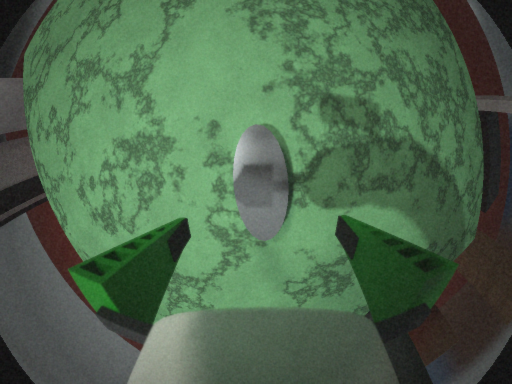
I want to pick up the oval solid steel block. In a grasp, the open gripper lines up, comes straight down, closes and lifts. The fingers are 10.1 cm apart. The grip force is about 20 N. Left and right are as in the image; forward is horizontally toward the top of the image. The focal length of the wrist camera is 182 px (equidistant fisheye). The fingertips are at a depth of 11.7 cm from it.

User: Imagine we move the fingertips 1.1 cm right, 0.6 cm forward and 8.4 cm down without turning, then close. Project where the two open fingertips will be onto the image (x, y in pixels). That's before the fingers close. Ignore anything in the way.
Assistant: (226, 185) and (318, 183)

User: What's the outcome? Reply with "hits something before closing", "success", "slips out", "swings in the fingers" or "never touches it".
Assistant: success

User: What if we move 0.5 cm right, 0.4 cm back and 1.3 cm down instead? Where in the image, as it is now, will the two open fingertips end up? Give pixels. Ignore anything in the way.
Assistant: (202, 223) and (336, 221)

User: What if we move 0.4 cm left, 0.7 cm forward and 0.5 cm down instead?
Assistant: (185, 214) and (329, 212)

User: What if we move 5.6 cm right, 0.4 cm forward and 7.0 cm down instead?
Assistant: (267, 191) and (358, 190)

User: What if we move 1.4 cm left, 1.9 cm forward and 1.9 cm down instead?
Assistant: (178, 192) and (312, 190)

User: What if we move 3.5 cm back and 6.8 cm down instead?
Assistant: (215, 225) and (308, 223)

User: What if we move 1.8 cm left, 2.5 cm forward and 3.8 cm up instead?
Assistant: (127, 216) and (340, 216)

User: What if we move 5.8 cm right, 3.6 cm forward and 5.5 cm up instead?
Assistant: (289, 218) and (465, 203)

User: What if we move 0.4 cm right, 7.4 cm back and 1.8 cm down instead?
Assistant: (213, 283) and (317, 282)
